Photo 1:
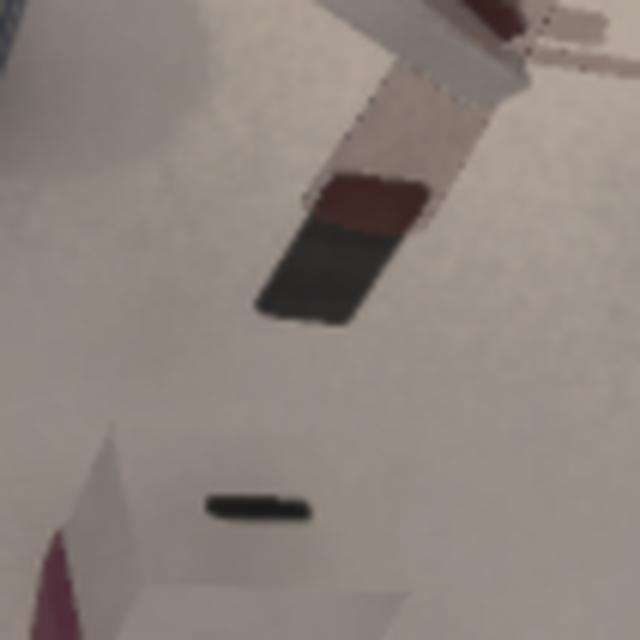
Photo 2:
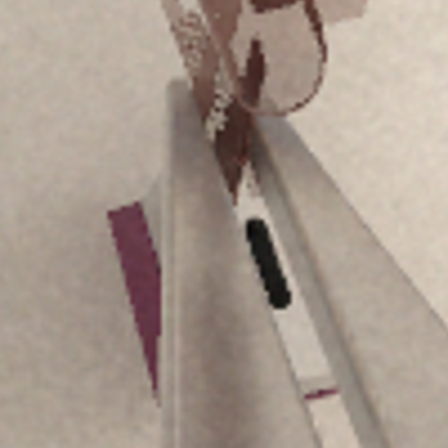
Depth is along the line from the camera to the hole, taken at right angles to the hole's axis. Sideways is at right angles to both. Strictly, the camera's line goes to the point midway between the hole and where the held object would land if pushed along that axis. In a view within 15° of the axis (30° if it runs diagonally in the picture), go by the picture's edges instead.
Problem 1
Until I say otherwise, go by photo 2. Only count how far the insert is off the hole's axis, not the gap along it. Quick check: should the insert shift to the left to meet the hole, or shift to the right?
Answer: It should shift to the right.
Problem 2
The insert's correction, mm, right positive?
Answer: 10.0 mm
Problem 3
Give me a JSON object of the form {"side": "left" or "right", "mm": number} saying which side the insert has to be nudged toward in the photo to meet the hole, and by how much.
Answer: {"side": "right", "mm": 10.0}
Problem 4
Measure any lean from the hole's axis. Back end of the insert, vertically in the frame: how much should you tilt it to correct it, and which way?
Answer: 5.6°, down
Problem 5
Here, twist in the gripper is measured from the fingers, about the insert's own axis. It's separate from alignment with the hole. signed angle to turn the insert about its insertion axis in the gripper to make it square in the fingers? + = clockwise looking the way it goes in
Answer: +10.9°
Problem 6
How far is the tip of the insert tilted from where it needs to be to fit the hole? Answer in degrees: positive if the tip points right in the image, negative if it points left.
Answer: +3.5°
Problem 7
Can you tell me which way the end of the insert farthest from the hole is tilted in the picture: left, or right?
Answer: Left
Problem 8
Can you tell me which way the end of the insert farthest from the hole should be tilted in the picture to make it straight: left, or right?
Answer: Right
